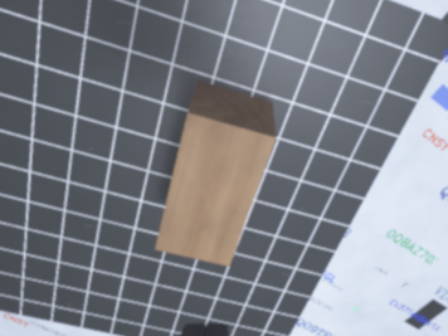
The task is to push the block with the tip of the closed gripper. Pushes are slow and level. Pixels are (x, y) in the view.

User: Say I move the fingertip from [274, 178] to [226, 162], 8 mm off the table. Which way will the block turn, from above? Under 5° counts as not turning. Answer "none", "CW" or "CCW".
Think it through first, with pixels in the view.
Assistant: In the view, it goes mostly left.
The center of mass is at [214, 175]. Projected to the push's height, it's at [216, 160].
The push's line passes through the center of mass.
Pushing left, through the center of mass, slides it with almost no turn.
Answer: none
